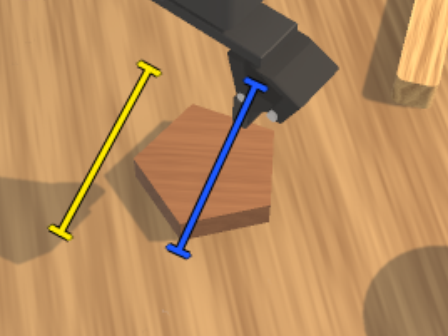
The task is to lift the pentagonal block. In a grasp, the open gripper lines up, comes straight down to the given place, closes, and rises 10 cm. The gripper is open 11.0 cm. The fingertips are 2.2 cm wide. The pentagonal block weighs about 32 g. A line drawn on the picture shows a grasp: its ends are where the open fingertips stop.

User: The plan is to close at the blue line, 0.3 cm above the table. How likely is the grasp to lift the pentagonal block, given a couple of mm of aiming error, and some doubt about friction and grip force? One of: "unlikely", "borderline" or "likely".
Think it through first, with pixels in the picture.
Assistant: Open fingertips: (178, 251) and (255, 84)
Way in: clear.
The fingers overlap it by 1.3 cm from their tips.
Width at the pads: 6.8 cm
Once gripped, the pads press on it head-on.
Weight: about 32 g
Center of mass: (210, 172), 0.3 cm horizontally from the middle of where it's gripped
The pads can hold that.
Answer: likely
